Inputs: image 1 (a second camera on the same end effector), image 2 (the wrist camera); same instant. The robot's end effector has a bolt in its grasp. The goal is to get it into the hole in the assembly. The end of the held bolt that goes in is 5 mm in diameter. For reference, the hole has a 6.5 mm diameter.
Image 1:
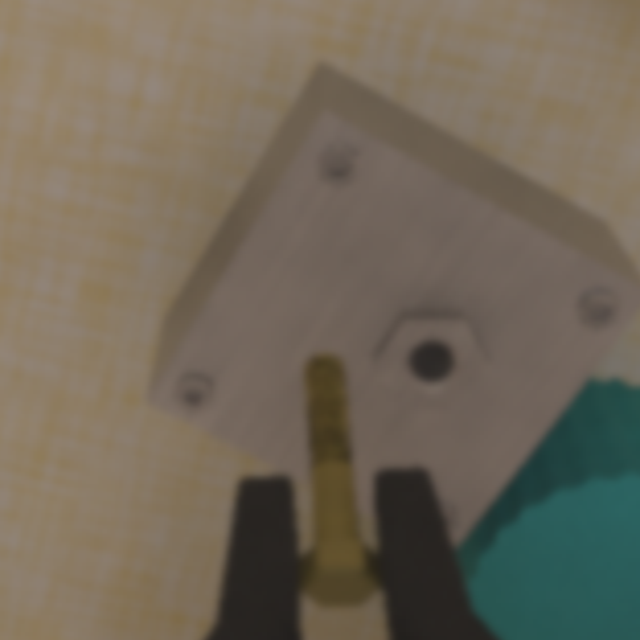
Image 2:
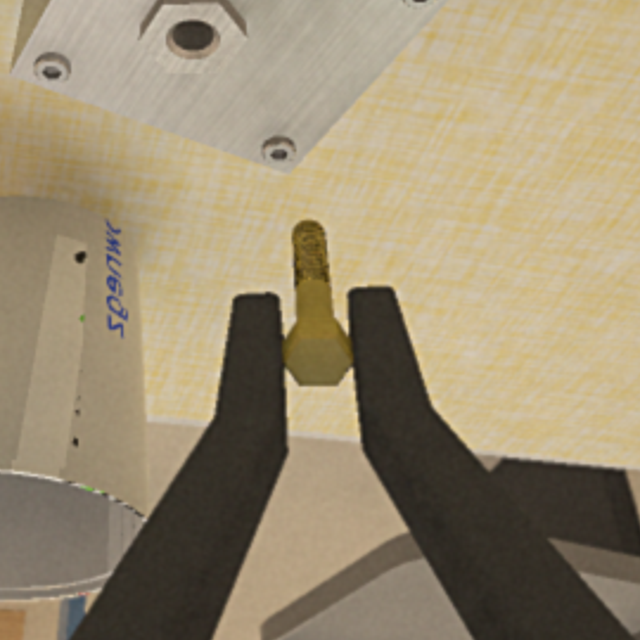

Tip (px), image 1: [324, 365]
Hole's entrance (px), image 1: [432, 365]
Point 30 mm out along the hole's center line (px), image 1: [460, 484]
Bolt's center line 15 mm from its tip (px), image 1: [332, 471]
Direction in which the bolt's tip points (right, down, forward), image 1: [0.01, -0.69, 0.72]
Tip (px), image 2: [308, 233]
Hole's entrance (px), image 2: [193, 39]
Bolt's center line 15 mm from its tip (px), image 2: [313, 292]
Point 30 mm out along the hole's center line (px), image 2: [191, 192]
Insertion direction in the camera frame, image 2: [0.00, -0.71, 0.71]
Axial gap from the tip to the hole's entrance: 26.7 mm
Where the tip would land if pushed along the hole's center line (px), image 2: [296, 100]
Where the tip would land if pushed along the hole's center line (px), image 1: [319, 275]
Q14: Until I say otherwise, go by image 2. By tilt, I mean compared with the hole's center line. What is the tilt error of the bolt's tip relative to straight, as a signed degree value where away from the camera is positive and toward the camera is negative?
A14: +22.6°
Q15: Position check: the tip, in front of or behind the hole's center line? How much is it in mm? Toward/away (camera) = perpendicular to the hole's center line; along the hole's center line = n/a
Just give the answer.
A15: 14.4 mm behind
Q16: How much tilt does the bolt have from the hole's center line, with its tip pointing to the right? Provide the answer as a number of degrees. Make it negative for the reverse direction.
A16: +1.8
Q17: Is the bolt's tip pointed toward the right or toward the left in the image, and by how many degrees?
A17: Toward the right, 1.8°
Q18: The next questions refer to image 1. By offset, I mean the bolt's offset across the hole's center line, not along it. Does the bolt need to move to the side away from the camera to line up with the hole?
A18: Yes
